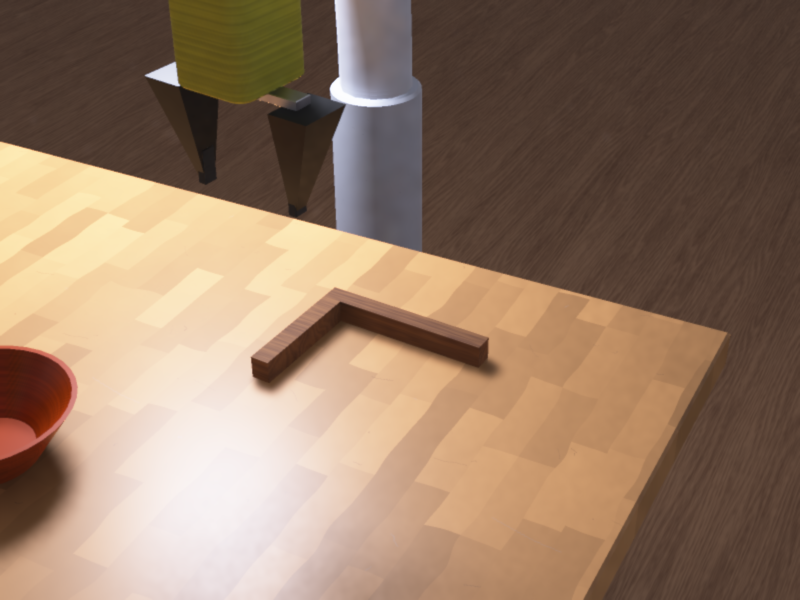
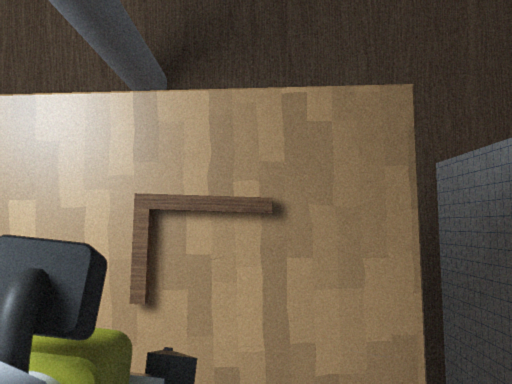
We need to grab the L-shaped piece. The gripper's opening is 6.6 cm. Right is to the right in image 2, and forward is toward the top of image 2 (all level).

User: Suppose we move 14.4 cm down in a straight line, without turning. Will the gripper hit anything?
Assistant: No
